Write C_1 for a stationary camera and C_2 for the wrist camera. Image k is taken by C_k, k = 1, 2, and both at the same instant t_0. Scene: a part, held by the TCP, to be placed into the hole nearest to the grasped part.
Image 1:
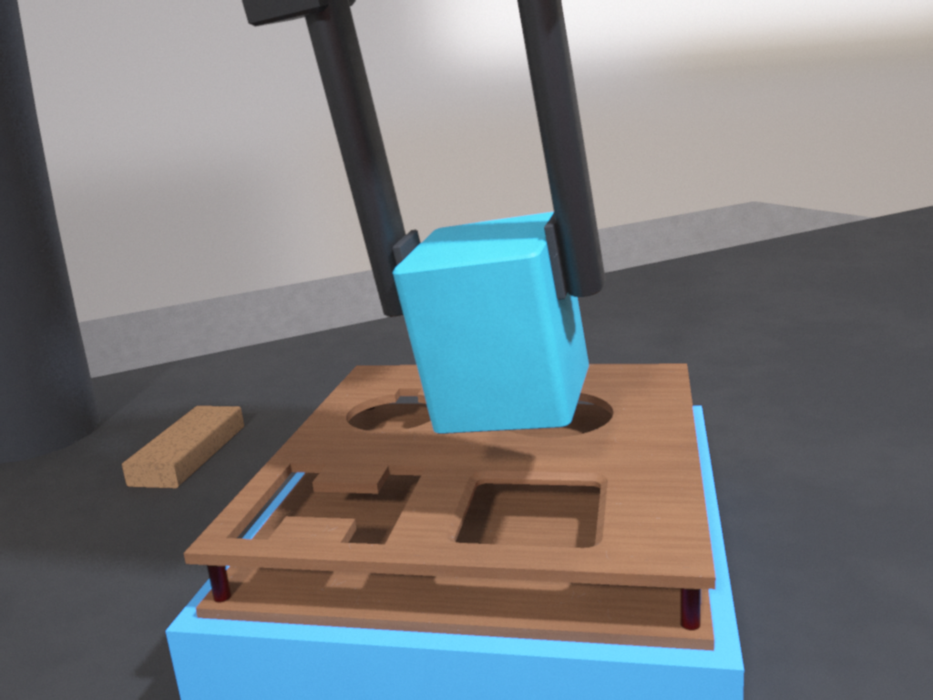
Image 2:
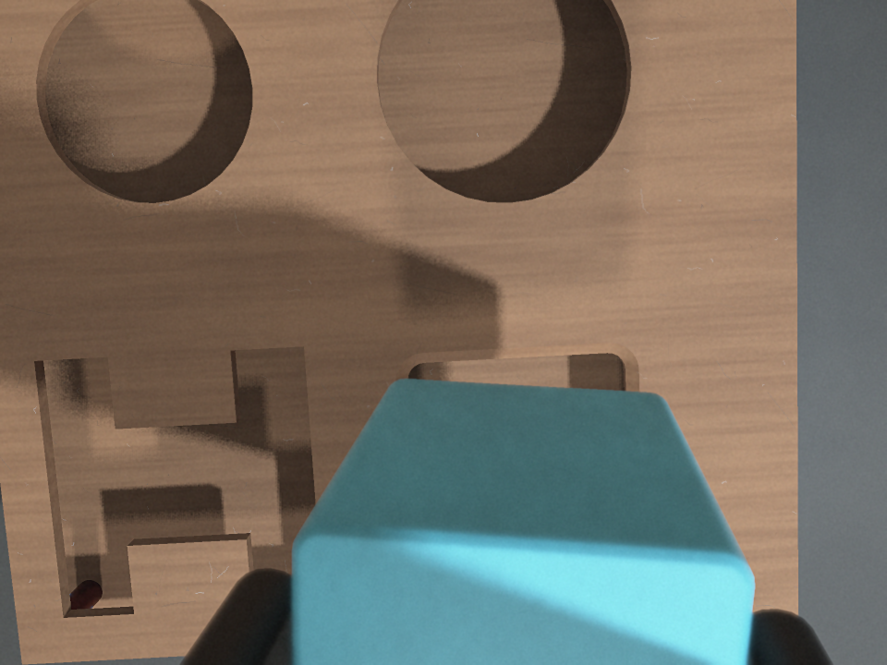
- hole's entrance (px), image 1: (530, 505)
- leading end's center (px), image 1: (514, 398)
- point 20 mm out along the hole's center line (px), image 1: (526, 441)
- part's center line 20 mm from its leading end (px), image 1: (500, 332)
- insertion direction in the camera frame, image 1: [0.08, 0.95, 0.32]
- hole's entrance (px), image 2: (521, 466)
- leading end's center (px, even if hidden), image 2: (519, 514)
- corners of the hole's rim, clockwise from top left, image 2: (406, 365), (626, 353), (632, 565), (418, 576)
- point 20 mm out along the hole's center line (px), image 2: (533, 503)
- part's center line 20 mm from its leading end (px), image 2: (516, 589)
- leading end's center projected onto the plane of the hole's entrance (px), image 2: (502, 453)
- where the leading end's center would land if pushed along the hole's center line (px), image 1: (520, 501)

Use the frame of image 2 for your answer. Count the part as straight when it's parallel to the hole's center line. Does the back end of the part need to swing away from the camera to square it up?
No

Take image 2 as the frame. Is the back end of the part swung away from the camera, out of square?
Yes

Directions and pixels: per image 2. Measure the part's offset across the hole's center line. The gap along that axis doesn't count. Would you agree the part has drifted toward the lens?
Yes

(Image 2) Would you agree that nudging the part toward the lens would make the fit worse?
Yes

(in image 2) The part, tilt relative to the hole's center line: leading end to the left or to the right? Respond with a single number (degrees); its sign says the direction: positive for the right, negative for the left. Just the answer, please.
8

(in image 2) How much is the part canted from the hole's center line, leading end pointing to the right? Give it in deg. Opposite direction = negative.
8

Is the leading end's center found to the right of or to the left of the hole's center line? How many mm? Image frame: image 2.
2 mm left

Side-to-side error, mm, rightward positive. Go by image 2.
-2 mm

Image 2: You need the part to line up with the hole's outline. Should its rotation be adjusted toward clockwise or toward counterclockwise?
It should be adjusted toward counterclockwise.

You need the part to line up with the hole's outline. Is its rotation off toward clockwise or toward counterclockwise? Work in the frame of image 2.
It's off toward clockwise.

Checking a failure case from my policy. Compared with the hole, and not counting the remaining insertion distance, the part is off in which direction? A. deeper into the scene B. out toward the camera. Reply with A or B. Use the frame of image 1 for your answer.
A

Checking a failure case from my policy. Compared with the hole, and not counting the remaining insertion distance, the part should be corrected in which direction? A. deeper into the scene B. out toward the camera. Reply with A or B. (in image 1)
B

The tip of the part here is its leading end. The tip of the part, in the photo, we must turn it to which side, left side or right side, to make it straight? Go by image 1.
left

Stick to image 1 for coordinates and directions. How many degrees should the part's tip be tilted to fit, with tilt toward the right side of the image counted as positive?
-7°
